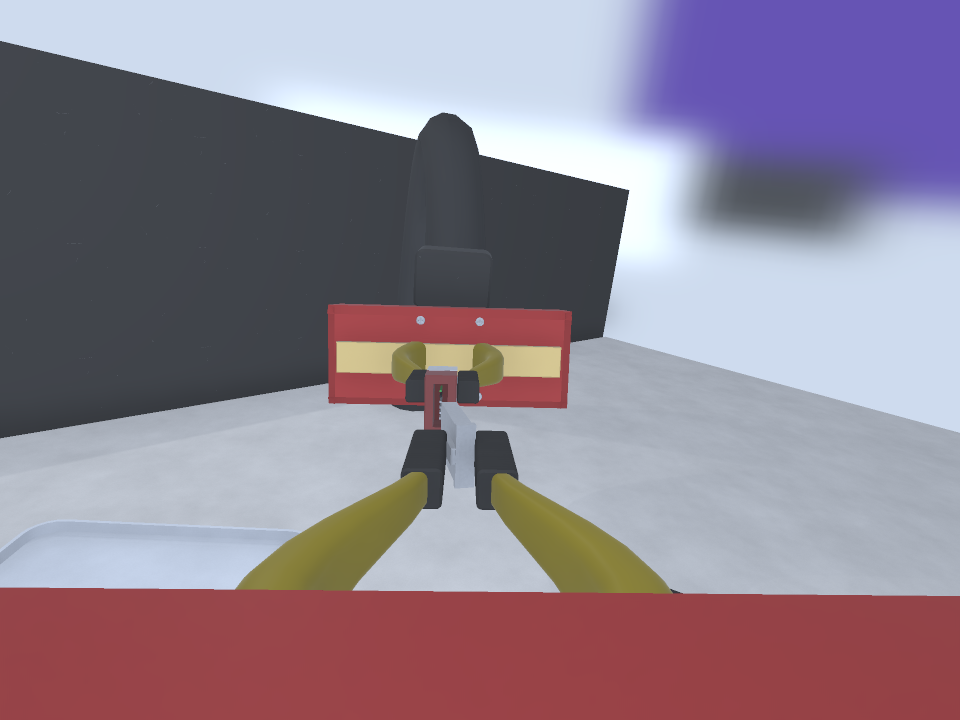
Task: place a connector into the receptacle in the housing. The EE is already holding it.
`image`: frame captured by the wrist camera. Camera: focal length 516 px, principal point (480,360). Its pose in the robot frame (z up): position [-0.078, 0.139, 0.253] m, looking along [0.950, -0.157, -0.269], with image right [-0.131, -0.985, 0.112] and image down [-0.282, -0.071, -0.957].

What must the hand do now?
Tilt the connector's back end 11 deg to the left and 3 deg toward the top of the picture, pivoting on its tip. Move the connector 3.7 mm to the left. Then slide it straight in.
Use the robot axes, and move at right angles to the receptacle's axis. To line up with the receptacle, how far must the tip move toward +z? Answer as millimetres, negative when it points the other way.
-0.6
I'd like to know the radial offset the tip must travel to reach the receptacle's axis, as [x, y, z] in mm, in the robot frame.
[0.3, 3.6, -0.6]
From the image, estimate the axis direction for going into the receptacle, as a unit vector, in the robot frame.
[0.98, -0.12, -0.15]
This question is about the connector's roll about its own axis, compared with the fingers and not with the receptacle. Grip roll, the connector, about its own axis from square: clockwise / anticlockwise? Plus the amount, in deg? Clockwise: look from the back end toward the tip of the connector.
0 deg
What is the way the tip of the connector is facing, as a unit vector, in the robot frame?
[0.99, 0.09, -0.11]
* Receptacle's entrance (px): (440,405)
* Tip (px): (448,426)
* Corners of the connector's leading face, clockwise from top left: (441,401), (456,401), (454,449), (440,450)
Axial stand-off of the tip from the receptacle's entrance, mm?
Hard to tell when looking along the axis: about 25 to 44 mm. A look from the side would settle it.
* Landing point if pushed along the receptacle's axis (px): (450,405)
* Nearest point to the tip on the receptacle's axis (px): (435,427)
